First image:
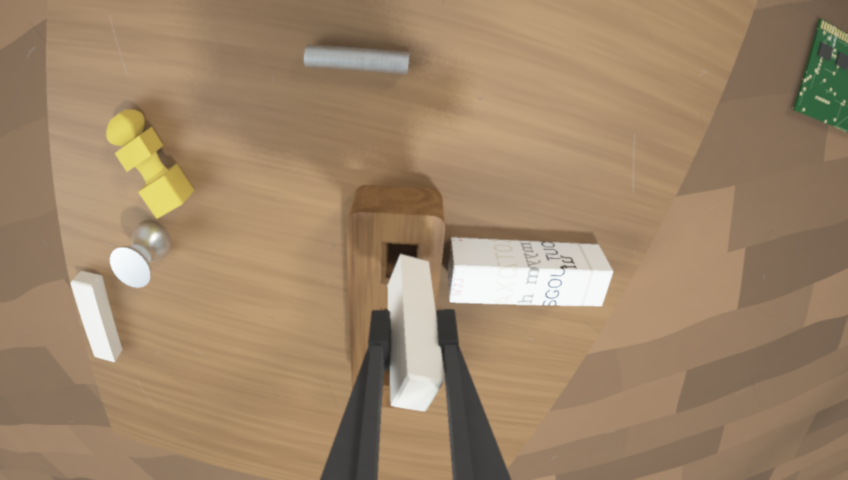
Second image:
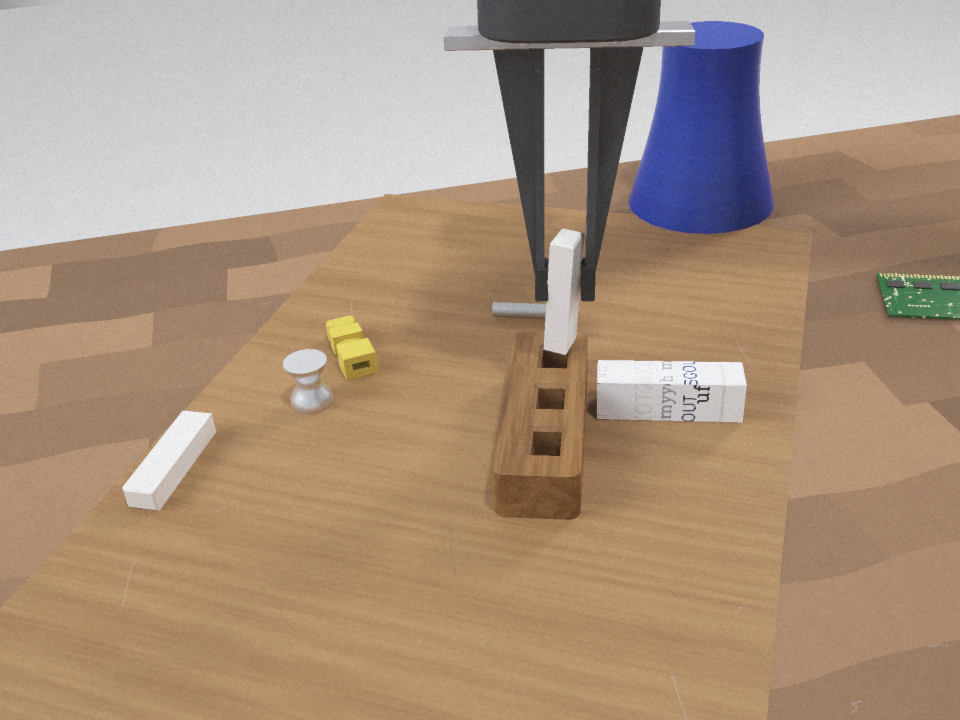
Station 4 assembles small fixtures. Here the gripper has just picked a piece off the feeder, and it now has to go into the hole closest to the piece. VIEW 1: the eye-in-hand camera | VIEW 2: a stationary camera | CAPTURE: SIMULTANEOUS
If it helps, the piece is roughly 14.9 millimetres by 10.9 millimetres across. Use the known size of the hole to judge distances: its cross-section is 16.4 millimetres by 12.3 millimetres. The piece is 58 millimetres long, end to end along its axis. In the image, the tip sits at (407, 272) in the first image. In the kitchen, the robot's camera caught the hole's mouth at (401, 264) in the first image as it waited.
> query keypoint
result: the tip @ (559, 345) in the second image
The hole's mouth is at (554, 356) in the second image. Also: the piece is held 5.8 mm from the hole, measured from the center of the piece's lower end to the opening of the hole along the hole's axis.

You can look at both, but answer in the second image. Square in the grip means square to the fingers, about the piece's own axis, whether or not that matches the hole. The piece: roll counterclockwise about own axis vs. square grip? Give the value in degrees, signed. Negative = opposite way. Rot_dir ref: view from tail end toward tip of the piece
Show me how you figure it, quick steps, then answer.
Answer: Across its tip, its midline runs from (550, 343) to (568, 347)
Square in the fingers, that would run from (550, 344) to (569, 345)
So it's rolled about 20° clockwise
Answer: -20

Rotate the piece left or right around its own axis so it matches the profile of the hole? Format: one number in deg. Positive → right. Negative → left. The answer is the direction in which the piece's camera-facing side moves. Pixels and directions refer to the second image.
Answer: 16

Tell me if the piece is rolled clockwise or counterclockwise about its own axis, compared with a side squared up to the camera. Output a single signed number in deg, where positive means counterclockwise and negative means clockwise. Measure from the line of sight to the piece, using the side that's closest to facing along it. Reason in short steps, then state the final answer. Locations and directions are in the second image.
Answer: Across its tip, its midline runs from (550, 343) to (568, 347)
Square to the camera, that would run from (550, 344) to (569, 345)
So it's rolled about 17° clockwise
Answer: -17

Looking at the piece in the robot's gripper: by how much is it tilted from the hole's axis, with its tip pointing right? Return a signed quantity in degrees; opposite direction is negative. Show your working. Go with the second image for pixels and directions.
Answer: Tip at (559, 345)
50 mm back along its center line: (566, 252)
If it were straight, that would be at (558, 250)
The difference has a component of 7.8 px right
At about 2.27 px/mm, that's 7.8 / 2.27 = 3.4 mm
Its tail end leans asin(3.4 / 50) = 4° that way, so its tip points left
Answer: -4

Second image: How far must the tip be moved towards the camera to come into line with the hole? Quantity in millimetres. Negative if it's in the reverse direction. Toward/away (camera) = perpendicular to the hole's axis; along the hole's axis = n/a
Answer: 0.5

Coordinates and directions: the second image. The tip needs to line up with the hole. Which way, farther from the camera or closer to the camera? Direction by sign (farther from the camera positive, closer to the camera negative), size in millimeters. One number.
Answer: -0.5

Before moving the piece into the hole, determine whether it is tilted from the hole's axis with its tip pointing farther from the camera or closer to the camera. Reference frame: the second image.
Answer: Farther

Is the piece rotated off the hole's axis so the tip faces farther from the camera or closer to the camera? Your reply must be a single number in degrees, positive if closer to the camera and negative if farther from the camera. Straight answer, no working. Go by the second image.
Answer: -2

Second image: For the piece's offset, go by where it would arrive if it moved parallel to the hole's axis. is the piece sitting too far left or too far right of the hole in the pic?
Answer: too far right

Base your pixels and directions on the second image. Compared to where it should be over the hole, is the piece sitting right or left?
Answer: right

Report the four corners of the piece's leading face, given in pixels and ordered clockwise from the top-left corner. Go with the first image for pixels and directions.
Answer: (401, 255), (425, 261), (413, 287), (390, 282)

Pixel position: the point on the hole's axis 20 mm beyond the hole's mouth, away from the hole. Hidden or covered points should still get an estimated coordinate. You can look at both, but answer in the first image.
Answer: (399, 296)

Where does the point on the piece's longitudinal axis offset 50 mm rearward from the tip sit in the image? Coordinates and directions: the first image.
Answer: (415, 375)

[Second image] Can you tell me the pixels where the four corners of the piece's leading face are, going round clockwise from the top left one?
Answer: (555, 335), (573, 340), (564, 354), (546, 350)

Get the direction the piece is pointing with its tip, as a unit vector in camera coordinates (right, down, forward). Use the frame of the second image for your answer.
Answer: [-0.01, 0.81, 0.59]

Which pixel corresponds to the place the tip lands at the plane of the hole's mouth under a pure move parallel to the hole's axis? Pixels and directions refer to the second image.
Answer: (559, 355)

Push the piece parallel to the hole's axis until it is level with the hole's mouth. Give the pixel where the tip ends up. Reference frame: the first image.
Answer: (408, 263)

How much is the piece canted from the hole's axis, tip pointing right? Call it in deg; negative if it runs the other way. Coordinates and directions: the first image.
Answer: -4
